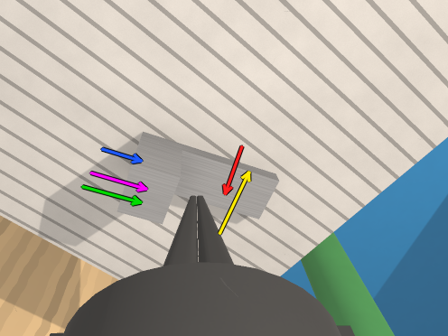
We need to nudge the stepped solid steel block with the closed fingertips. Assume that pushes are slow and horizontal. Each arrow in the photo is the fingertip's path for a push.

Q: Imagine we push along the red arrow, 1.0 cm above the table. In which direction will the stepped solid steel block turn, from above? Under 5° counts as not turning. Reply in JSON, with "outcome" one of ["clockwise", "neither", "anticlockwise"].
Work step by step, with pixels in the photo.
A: The push goes from (241, 146) to (225, 193).
In the photo, it goes mostly down.
The center of mass is at (178, 178). Projected to the push's height, it's at (178, 171).
The push's line passes right of the center of mass.
Pushing down, right of the center of mass, turns it clockwise.
Answer: {"outcome": "clockwise"}
